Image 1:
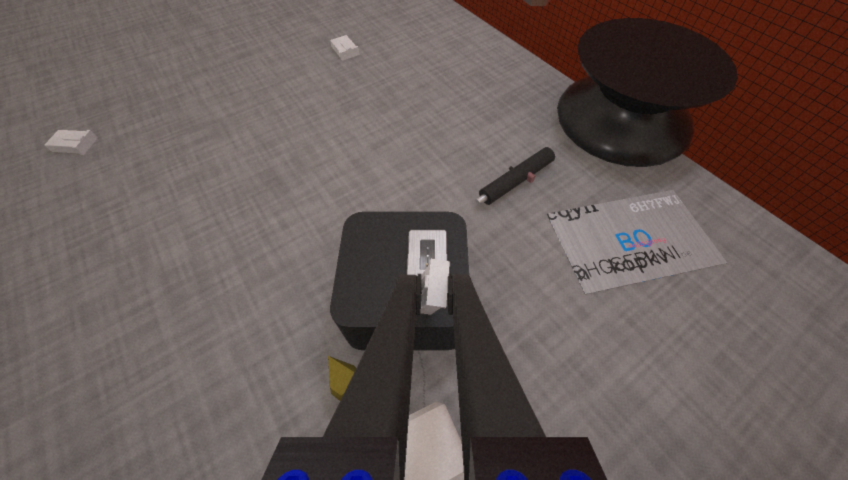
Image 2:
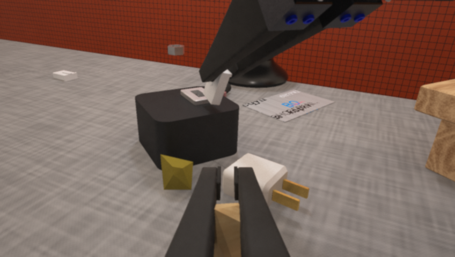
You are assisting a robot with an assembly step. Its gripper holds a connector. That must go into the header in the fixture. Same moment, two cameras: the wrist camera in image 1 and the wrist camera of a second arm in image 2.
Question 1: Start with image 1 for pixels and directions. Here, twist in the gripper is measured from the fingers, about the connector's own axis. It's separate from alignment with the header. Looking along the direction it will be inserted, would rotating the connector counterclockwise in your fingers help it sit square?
Yes

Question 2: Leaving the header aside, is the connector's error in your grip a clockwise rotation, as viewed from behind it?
Yes

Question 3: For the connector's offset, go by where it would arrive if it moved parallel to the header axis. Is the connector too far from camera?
No

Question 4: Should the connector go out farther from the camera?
Yes

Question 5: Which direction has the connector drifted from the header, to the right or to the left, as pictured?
It has drifted to the left.

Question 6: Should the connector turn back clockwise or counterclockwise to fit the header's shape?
counterclockwise

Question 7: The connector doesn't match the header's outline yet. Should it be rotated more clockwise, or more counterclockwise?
It should be rotated more counterclockwise.

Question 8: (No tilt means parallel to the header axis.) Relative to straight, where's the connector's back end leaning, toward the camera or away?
It's leaning toward the camera.

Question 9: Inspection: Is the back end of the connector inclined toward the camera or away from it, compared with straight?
The back end is inclined 12° toward the camera.

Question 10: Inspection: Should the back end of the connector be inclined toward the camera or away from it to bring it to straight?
The back end should be inclined 12° away from the camera.

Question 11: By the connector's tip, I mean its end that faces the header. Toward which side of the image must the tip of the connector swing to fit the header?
Right

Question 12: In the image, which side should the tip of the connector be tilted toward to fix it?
Right

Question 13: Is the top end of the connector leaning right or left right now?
Right
